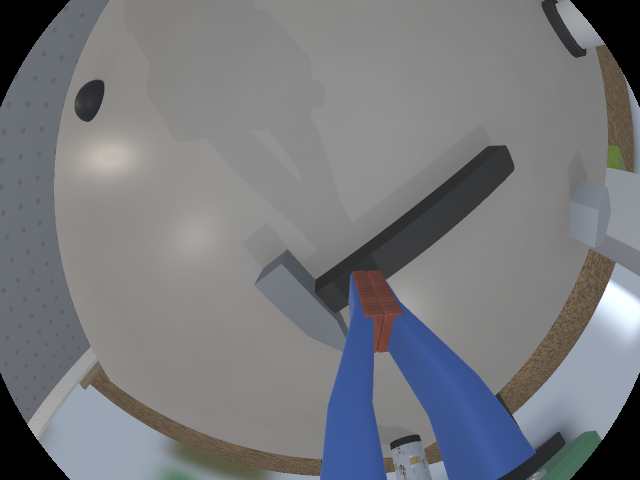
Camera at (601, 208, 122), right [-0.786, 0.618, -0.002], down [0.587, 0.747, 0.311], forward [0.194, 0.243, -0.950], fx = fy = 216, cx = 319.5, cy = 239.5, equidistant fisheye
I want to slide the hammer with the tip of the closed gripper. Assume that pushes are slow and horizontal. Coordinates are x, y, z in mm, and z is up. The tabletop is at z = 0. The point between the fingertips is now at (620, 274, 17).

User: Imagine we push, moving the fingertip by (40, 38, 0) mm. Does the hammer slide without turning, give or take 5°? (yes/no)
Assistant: no

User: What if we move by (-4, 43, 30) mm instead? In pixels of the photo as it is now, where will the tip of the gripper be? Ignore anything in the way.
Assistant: (418, 358)

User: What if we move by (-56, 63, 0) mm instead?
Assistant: (471, 298)

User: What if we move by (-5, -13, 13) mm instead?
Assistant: (364, 278)
